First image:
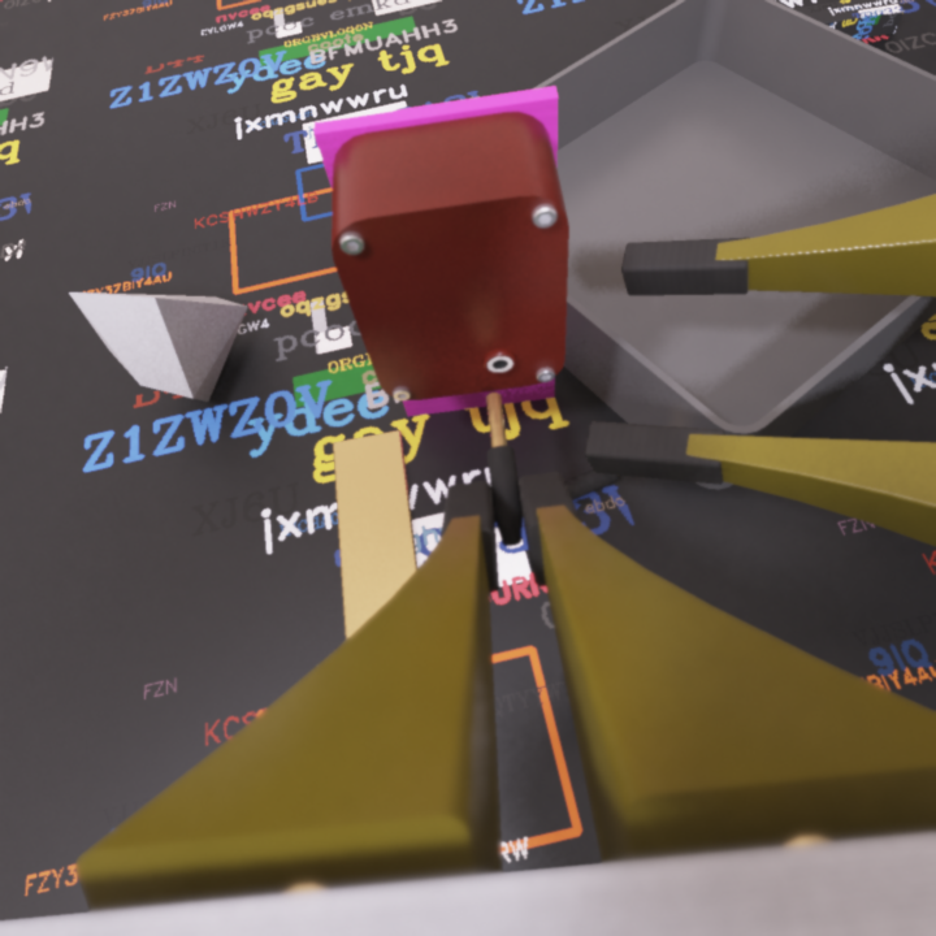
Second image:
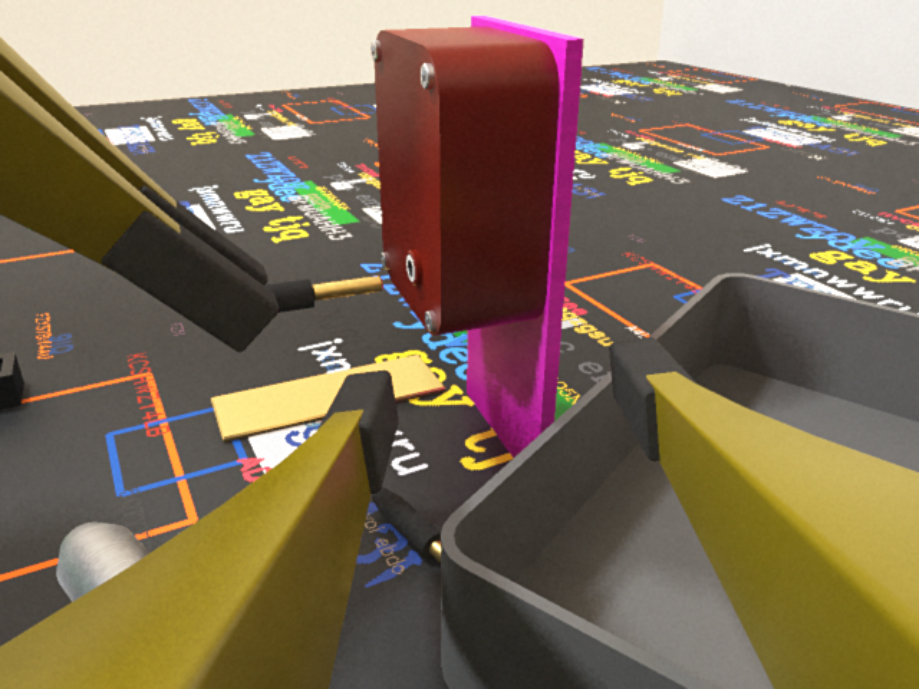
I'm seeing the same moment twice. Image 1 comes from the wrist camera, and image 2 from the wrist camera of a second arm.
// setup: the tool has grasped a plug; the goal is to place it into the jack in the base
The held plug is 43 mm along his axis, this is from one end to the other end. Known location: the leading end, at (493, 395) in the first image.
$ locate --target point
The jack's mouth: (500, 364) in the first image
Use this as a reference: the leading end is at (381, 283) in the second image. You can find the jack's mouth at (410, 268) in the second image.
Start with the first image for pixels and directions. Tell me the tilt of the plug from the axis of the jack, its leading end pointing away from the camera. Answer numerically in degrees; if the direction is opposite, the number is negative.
0.0
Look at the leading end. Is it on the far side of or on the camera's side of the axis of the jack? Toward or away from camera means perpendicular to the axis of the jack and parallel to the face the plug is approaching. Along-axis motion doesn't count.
Far side
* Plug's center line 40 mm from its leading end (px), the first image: (510, 529)
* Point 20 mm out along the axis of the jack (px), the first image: (508, 426)
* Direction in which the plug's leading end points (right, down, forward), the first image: [-0.09, -0.87, 0.48]
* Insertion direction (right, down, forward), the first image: [-0.09, -0.87, 0.48]
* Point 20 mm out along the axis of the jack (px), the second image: (332, 279)
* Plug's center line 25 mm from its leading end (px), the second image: (282, 297)
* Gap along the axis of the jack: 6.9 mm
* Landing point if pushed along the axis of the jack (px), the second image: (407, 279)
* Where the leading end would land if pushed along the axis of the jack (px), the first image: (490, 374)
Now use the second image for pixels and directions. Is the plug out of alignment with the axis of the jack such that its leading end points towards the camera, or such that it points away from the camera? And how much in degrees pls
0.0 deg
